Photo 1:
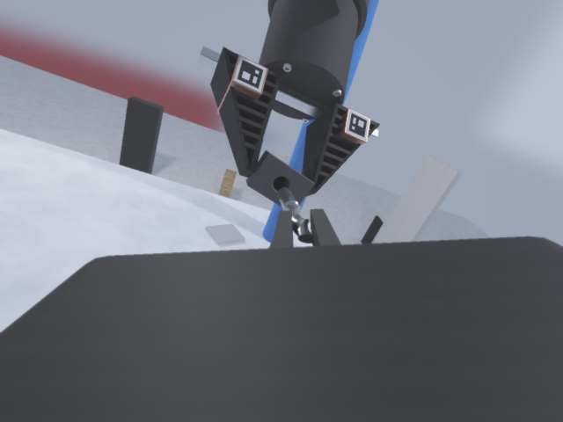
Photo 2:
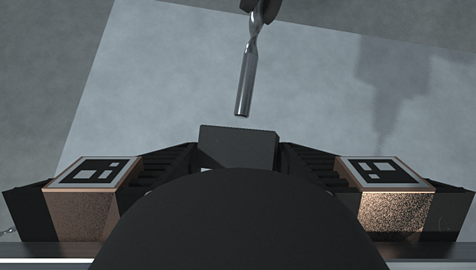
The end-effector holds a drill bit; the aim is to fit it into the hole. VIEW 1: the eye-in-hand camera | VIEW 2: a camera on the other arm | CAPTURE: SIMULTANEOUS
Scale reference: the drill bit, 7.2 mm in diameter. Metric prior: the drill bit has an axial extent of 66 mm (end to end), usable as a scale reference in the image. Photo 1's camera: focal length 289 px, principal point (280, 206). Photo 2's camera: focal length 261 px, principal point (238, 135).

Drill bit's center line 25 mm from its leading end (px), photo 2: (249, 64)
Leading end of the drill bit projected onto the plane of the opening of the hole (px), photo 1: (281, 191)
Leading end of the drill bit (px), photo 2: (240, 117)
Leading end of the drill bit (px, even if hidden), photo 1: (283, 193)
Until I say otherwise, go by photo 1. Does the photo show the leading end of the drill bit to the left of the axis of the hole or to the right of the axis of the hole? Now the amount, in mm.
Right, 0.2 mm
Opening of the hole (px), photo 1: (281, 184)
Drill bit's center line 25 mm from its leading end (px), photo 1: (290, 205)
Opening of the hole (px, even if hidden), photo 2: (243, 130)
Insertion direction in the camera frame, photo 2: [-0.11, 0.99, -0.07]
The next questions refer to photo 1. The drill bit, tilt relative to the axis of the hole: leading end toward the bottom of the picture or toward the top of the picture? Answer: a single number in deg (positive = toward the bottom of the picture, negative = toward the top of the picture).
0
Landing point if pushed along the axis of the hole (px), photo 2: (239, 130)
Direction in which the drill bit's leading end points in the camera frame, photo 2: [-0.16, 0.98, -0.09]
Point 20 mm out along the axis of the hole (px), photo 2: (248, 86)
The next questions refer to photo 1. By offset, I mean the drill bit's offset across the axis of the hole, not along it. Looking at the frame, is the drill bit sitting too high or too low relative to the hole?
Too low
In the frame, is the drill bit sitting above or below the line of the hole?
Below
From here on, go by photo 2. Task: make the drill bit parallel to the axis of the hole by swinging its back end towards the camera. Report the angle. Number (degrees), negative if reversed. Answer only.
1
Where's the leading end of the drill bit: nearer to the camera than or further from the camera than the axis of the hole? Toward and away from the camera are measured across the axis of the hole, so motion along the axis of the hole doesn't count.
Further
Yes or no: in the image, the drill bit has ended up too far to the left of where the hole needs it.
Yes
